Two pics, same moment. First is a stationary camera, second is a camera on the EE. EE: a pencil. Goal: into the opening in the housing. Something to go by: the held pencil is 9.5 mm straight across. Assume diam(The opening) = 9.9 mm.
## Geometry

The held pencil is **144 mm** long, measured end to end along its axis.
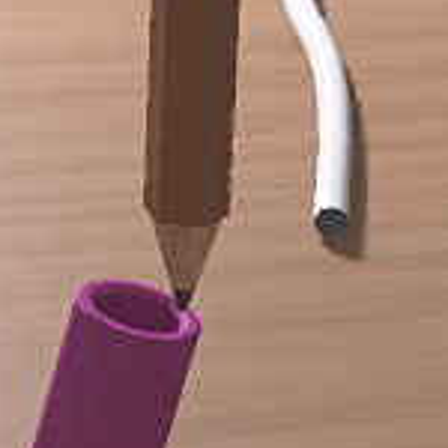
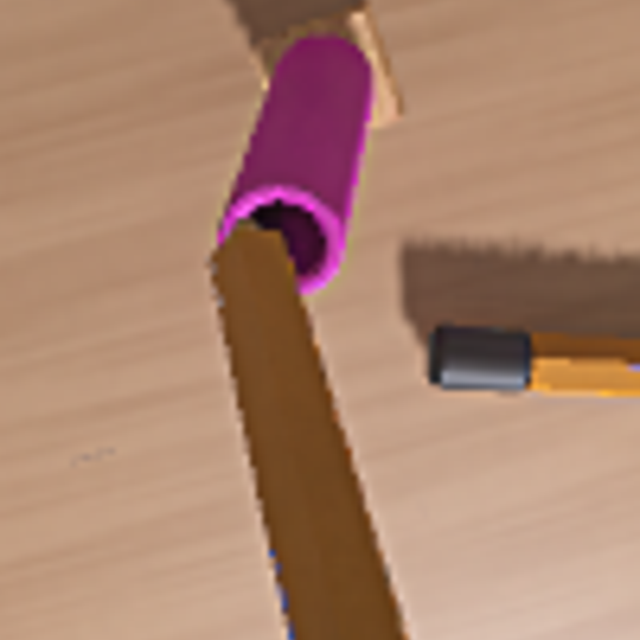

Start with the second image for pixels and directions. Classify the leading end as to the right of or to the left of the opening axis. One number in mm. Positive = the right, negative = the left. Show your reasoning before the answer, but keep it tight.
Leading end at (240, 221), opening at (280, 242)
Gap along the axis ≈ 2.7 mm
Pushed straight in, it lands at (244, 211)
Its miss has a component of 44.0 px to the left
Scale that way ≈ 8.9 px/mm
Offset = 44.0 / 8.9 = 4.9 mm
Final answer: -4.9
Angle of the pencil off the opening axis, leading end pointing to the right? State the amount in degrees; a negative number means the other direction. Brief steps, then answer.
Leading end at (240, 221)
50 mm back along its center line: (298, 446)
If it were straight, that would be at (167, 449)
The difference has a component of 125.0 px to the right
At about 11.47 px/mm, that's 125.0 / 11.47 = 10.9 mm
Its rear end leans asin(10.9 / 50) = 13° that way, so its leading end points to the left
Final answer: -13
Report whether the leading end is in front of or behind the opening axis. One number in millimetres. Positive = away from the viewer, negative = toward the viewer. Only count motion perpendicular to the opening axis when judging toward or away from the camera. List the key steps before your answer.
The second image: leading end at (240, 221), opening at (280, 242)
The first image: leading end at (182, 309), opening at (139, 308)
Let g be the gap along the axis, d the offset away from the second image's camera, and s the offset to the right in the second image
s ≈ -5.0 mm
In the second image it looks -1.1 mm out along the axis: 0.42 g + 0.91 d + 0.02 s = -1.1
In the first image it looks 1.2 mm out along the axis: 0.91 g + 0.4 d + 0.07 s = 1.2
Solving: g = 2.7 mm, d = -2.4 mm
Final answer: -2.4
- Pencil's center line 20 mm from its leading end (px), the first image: (189, 138)
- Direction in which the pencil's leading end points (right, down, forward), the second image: [-0.23, -0.35, 0.91]
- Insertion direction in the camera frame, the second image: [0.00, -0.35, 0.94]
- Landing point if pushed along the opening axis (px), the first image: (175, 331)
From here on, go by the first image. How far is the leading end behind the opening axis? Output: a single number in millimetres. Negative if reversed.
-3.1
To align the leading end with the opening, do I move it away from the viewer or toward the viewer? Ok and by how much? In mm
3.1 mm away
